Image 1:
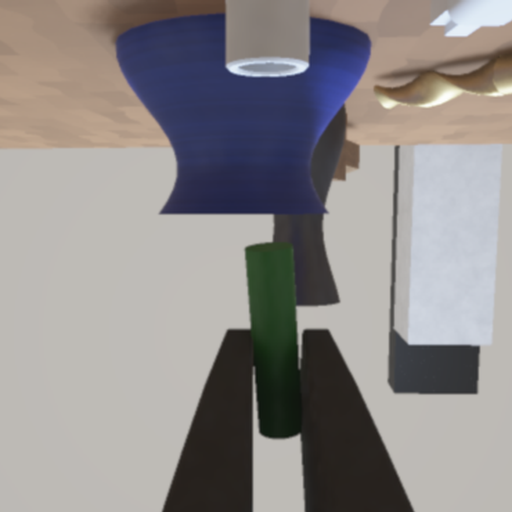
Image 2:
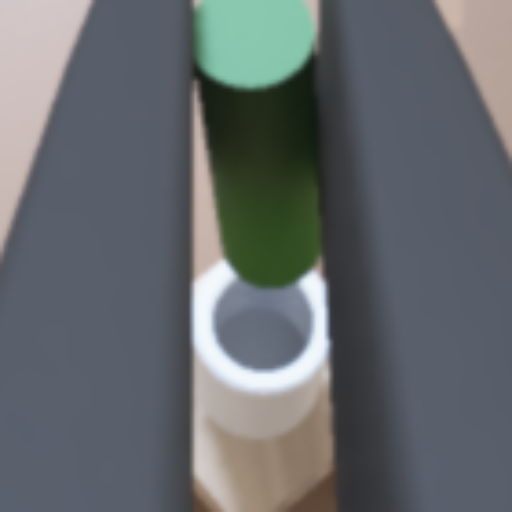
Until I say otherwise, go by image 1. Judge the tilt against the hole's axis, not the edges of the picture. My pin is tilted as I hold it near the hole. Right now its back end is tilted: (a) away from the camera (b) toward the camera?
a

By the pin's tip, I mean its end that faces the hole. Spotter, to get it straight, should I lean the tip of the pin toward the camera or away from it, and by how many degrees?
Away from the camera, 8°

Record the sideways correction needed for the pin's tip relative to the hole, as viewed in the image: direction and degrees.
Right, 4°
